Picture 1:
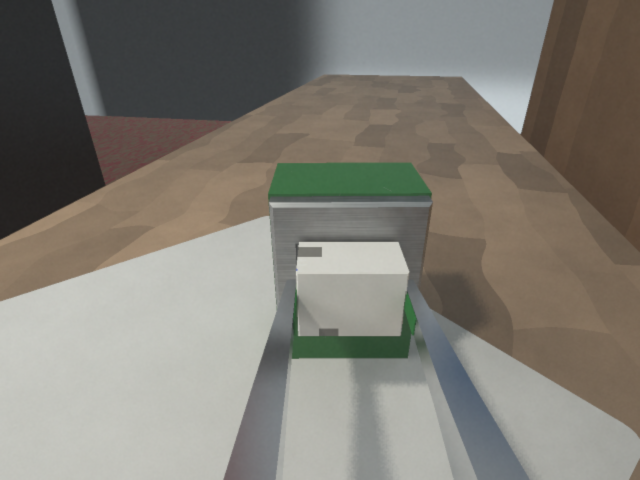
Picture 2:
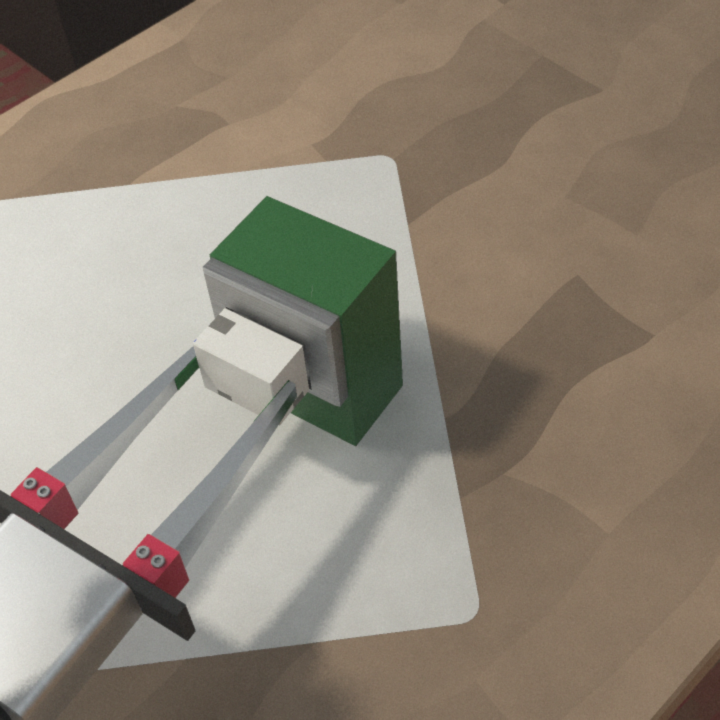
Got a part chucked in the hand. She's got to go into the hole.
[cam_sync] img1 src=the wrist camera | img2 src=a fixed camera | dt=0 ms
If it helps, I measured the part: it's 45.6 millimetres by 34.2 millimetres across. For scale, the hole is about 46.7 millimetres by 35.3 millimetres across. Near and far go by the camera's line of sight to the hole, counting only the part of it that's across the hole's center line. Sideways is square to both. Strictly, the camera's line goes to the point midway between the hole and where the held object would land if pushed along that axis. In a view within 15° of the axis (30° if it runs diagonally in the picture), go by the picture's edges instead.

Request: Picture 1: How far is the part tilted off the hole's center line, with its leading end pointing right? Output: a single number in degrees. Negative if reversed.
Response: 0

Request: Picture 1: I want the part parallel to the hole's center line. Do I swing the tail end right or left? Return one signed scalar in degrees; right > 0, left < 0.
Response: 0

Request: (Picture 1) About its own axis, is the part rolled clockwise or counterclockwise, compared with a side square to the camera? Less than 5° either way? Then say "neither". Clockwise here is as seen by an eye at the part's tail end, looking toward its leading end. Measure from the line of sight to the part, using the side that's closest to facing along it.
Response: clockwise

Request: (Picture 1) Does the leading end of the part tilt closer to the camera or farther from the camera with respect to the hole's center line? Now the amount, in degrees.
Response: 0°

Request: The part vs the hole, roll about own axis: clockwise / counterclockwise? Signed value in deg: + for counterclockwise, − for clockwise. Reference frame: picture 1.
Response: 0

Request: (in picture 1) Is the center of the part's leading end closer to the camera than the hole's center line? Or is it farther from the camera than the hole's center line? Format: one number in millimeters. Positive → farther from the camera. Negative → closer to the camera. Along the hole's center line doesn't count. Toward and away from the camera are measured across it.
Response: -3

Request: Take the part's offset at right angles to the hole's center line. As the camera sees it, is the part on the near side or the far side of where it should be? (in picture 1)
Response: the near side

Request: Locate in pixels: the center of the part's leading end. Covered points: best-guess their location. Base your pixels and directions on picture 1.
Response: (347, 272)

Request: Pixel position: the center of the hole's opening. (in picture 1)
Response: (344, 274)

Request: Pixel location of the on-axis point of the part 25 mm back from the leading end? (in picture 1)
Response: (351, 305)

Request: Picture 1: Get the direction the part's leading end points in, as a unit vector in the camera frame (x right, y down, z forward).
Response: [0.00, -0.48, 0.88]

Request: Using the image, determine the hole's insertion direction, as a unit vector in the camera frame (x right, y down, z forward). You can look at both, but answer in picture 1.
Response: [0.00, -0.48, 0.88]

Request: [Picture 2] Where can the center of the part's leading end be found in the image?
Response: (267, 348)

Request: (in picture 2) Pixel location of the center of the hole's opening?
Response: (269, 348)

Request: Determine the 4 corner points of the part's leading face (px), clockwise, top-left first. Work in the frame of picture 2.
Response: (226, 308), (302, 345), (308, 388), (236, 351)

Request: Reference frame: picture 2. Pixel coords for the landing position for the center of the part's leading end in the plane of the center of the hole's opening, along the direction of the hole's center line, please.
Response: (270, 346)

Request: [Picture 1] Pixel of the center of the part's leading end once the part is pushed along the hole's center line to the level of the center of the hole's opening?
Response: (347, 270)
